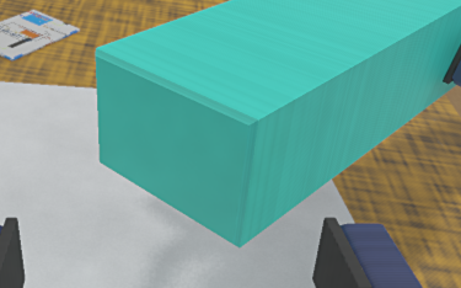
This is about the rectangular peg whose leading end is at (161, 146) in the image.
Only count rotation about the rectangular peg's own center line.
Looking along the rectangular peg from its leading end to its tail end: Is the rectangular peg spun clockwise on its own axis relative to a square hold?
No
